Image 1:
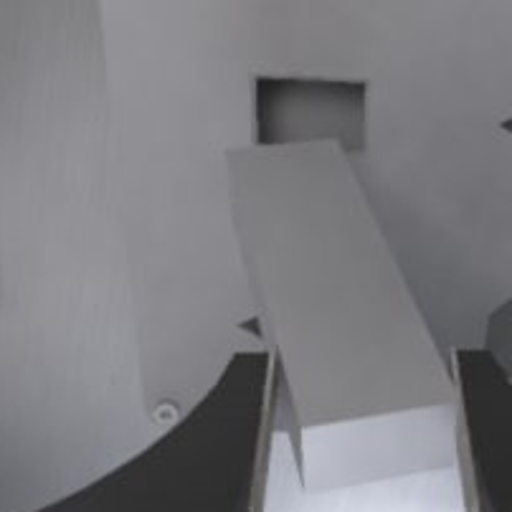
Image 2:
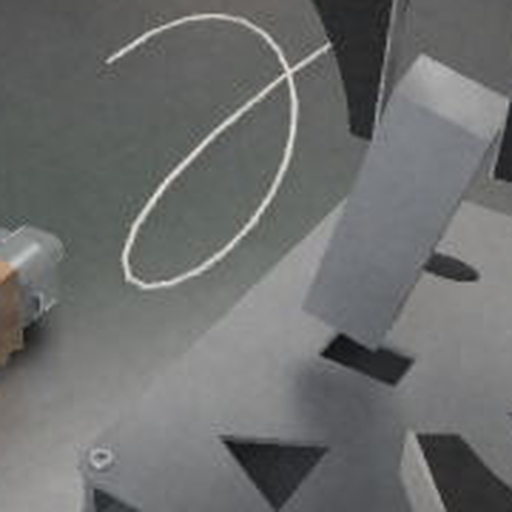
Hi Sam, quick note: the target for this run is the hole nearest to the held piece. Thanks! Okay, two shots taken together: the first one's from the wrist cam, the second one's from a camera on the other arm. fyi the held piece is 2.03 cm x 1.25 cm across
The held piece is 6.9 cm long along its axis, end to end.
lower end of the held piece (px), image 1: (282, 175)
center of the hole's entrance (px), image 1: (310, 115)
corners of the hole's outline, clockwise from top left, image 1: (255, 78), (366, 83), (363, 151), (256, 146)
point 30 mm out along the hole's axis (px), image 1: (302, 168)
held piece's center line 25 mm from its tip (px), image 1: (310, 253)
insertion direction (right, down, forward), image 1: [-0.04, -0.53, 0.85]
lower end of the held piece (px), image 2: (349, 313)
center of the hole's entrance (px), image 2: (367, 354)
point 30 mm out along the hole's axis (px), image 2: (388, 255)
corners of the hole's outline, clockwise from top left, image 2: (342, 326), (416, 356), (394, 384), (318, 352)
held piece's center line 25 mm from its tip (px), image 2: (381, 247)
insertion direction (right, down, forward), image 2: [-0.02, 0.71, 0.71]
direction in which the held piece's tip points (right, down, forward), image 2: [-0.12, 0.47, 0.87]
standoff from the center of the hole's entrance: 1.52 cm
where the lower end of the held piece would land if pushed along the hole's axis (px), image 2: (340, 361)
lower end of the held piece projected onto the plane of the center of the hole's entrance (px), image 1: (287, 148)
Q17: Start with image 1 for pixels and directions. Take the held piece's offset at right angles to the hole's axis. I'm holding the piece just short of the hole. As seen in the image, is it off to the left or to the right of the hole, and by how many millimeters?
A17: To the left, 3.2 mm
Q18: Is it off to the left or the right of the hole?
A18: left
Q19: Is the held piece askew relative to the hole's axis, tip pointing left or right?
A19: left
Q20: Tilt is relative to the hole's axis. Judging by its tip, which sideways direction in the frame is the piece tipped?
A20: Left
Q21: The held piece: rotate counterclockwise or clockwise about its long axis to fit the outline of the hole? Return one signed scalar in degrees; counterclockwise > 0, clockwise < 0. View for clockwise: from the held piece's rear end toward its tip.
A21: -3
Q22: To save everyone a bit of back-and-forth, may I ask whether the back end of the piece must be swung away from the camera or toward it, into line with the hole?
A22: Toward
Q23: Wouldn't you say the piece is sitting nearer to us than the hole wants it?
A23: No
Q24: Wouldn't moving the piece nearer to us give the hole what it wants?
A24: Yes
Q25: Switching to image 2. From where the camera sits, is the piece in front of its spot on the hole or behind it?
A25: in front
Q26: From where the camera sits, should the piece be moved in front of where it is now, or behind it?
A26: behind
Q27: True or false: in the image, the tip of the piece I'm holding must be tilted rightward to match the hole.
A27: True
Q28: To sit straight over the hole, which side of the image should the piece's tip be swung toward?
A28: Right
